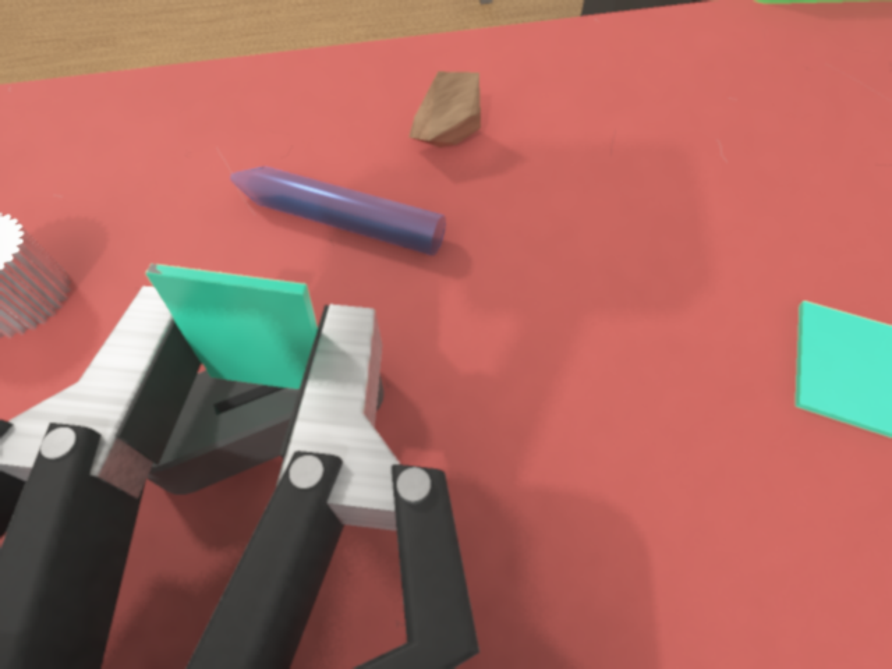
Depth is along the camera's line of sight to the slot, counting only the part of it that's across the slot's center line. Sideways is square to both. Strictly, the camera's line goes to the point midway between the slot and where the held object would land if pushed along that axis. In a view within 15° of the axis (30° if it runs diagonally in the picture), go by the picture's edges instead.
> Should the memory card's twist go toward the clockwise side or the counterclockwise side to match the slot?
counterclockwise

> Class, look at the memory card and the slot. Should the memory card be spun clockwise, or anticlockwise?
anticlockwise

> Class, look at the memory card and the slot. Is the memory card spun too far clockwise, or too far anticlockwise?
clockwise

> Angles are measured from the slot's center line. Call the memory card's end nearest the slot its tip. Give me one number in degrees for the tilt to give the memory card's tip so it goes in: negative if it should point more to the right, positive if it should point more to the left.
-4°

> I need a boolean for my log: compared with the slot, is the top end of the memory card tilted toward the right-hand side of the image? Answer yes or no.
yes

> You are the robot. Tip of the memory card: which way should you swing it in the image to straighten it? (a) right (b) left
a
